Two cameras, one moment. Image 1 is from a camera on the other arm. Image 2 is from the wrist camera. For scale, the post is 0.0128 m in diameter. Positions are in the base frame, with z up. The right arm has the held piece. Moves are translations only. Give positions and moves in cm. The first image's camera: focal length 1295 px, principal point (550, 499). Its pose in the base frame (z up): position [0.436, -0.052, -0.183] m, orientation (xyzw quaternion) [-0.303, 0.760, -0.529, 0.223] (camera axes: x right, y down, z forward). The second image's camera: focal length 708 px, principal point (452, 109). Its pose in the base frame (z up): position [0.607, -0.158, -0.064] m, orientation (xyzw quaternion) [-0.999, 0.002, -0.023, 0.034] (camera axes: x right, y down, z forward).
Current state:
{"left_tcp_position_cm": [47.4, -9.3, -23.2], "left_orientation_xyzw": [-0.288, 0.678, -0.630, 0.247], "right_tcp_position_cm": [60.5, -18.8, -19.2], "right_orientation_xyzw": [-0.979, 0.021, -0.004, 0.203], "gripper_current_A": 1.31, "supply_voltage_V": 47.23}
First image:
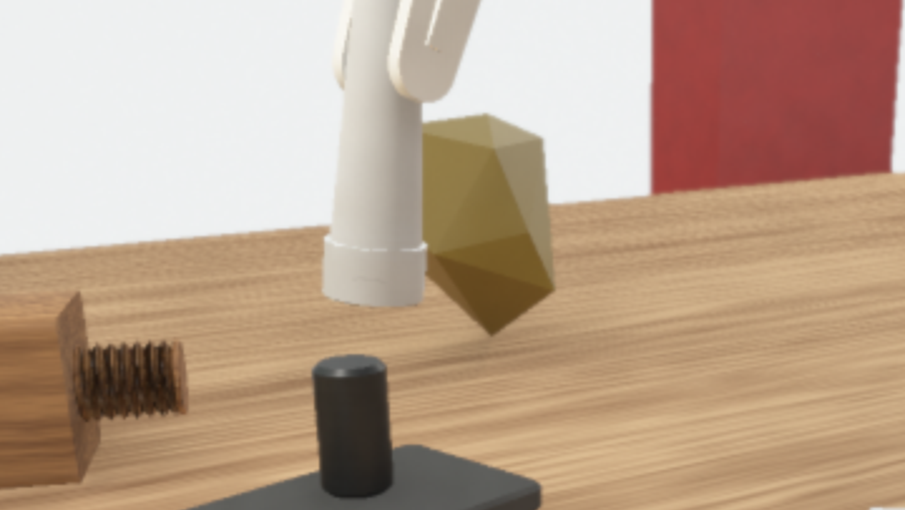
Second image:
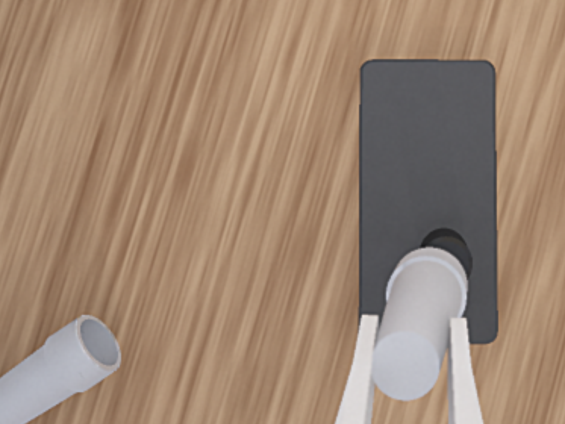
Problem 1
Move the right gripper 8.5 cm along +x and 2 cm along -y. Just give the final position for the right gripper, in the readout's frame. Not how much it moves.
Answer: [69.0, -20.8, -19.2]
